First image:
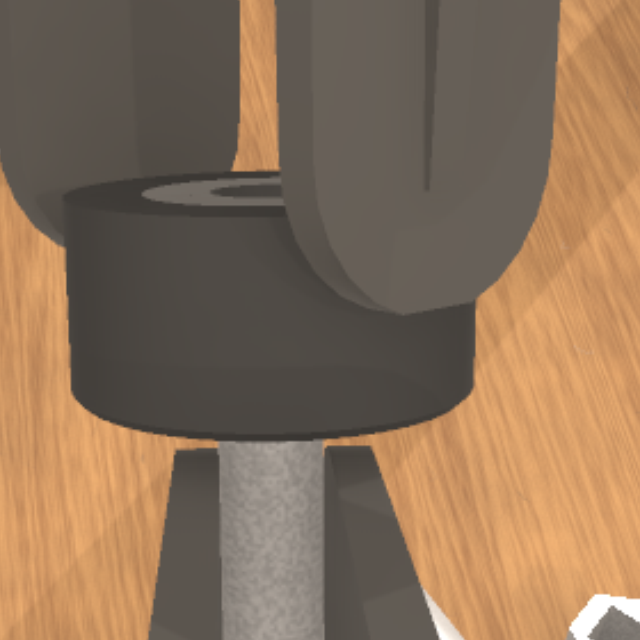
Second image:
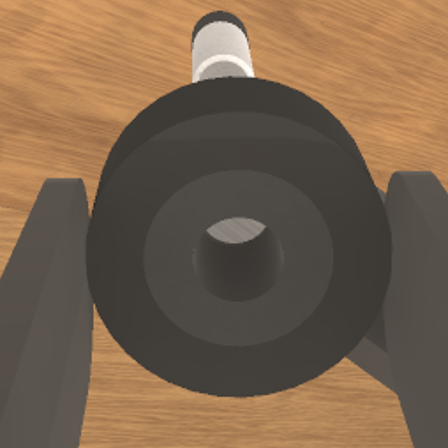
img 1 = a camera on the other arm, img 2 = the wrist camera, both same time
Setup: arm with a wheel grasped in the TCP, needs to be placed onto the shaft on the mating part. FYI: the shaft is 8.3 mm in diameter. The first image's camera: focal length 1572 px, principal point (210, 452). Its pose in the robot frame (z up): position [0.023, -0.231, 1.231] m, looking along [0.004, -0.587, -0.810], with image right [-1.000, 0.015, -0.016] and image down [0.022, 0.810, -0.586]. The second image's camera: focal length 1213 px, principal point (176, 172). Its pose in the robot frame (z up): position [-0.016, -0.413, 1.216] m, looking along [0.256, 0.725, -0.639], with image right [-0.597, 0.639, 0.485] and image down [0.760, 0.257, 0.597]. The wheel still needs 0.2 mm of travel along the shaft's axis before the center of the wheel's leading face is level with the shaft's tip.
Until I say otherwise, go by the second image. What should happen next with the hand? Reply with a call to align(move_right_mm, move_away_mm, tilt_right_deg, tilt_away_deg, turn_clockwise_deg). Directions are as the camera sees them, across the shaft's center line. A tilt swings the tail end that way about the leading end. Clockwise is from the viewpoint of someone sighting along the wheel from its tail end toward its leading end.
align(0.1, 0.2, 0, 0, 0)
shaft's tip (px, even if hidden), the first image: (270, 394)
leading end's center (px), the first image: (271, 392)
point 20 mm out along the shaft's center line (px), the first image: (267, 135)
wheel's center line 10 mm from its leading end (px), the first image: (270, 265)
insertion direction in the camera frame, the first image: [0.02, 0.96, 0.27]
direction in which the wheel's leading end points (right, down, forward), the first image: [0.02, 0.96, 0.27]
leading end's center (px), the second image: (234, 208)
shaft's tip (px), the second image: (234, 209)
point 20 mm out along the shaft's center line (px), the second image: (240, 277)
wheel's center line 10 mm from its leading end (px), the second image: (236, 240)
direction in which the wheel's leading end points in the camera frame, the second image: [0.02, -0.31, 0.95]
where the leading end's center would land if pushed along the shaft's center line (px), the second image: (234, 207)
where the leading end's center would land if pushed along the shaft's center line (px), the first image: (271, 394)
